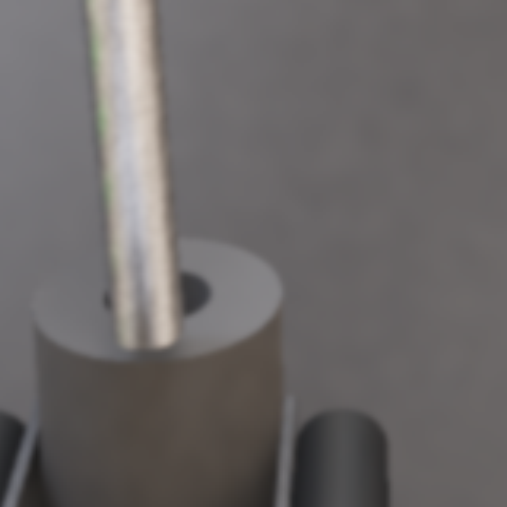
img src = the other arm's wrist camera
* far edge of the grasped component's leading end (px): (147, 312)
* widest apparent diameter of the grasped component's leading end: 73 px
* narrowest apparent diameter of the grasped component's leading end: 36 px
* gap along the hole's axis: 0.002 m

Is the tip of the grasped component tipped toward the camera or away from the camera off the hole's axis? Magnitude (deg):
toward, 1°
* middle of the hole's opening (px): (158, 295)
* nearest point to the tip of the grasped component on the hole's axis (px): (157, 272)

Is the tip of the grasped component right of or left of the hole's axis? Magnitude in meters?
left, 0.001 m

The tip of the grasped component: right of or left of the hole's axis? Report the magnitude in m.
left, 0.001 m

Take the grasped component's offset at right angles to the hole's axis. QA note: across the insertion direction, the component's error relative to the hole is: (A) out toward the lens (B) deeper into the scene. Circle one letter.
A

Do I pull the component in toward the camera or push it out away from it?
Push it out away from the camera, 9 mm.
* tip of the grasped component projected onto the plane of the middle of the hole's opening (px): (149, 355)
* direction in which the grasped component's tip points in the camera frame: [0.04, 0.97, 0.24]
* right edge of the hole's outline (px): (211, 291)
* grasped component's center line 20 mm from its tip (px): (125, 70)
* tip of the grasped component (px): (148, 330)
